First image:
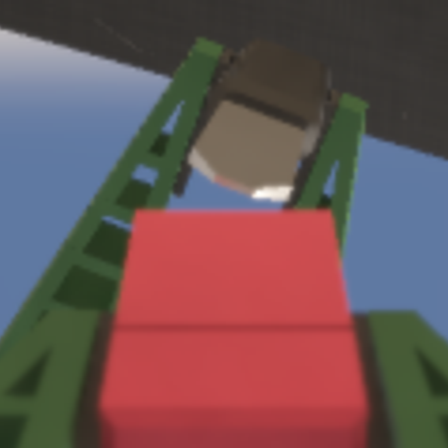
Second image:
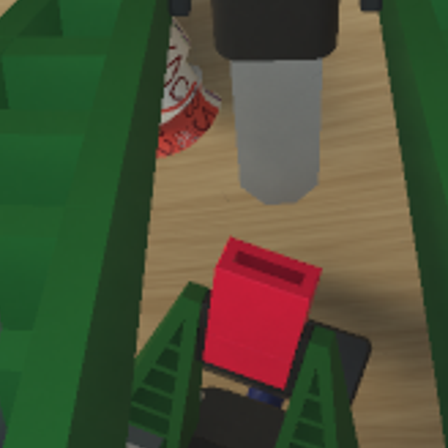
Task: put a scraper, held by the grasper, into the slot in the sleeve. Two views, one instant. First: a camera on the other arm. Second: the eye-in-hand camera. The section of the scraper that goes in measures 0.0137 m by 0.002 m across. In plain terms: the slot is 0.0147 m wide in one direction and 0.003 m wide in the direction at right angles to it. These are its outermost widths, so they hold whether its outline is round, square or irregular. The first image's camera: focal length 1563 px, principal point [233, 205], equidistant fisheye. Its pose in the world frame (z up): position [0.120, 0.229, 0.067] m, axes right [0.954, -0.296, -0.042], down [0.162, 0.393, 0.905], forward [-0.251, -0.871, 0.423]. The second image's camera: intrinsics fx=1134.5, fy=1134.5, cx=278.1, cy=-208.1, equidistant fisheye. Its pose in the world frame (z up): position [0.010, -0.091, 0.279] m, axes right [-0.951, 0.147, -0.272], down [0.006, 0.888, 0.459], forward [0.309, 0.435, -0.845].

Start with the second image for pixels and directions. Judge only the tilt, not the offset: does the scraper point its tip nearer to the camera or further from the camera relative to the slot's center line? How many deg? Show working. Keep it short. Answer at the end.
Tip at [279, 201]
50 mm back along its center line: [276, 40]
If it were straight, that would be at [315, 23]
The difference has a component of 22.2 px nearer to the camera
At about 5.08 px/mm, that's 22.2 / 5.08 = 4.4 mm
Its rear end leans asin(4.4 / 50) = 5° that way, so its tip points further from the camera
Answer: further, 5°
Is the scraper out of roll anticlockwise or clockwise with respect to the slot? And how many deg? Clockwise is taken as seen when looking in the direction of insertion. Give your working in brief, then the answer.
Across its tip, its midline runs from [264, 202] to [294, 201]
Matched to the slot, that would run from [265, 197] to [293, 206]
So it's rolled about 20° anticlockwise
Answer: anticlockwise, 20°
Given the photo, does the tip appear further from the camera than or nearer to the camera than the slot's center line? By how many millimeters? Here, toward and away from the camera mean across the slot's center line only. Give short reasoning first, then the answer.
Tip at [279, 201], slot at [269, 268]
Gap along the axis ≈ 29.9 mm
Pushed straight in, it lands at [264, 278]
Its miss has a component of 10.9 px nearer to the camera
Scale that way ≈ 4.22 px/mm
Offset = 10.9 / 4.22 = 2.6 mm
Answer: nearer, 2.6 mm
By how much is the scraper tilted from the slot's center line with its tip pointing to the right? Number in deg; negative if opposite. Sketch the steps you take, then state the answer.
Tip at [279, 201]
50 mm back along its center line: [276, 40]
If it were straight, that would be at [315, 23]
The difference has a component of 34.8 px to the left
At about 6.8 px/mm, that's 34.8 / 6.8 = 5.1 mm
Its rear end leans asin(5.1 / 50) = 6° that way, so its tip points to the right
Answer: +6
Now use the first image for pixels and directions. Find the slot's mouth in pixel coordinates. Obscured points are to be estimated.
[233, 248]
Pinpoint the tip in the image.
[234, 186]
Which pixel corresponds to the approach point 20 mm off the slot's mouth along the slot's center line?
[233, 190]
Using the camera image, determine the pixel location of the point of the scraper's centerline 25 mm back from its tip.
[250, 149]
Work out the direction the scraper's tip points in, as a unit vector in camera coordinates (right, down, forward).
[-0.09, 0.22, -0.97]
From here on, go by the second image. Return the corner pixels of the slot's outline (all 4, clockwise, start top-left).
[237, 250], [305, 273], [301, 285], [232, 261]
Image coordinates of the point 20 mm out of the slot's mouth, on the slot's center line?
[279, 218]
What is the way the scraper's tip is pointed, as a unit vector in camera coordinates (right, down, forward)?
[0.01, 0.75, 0.66]
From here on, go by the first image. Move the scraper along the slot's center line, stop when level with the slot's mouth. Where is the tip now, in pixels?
[234, 271]
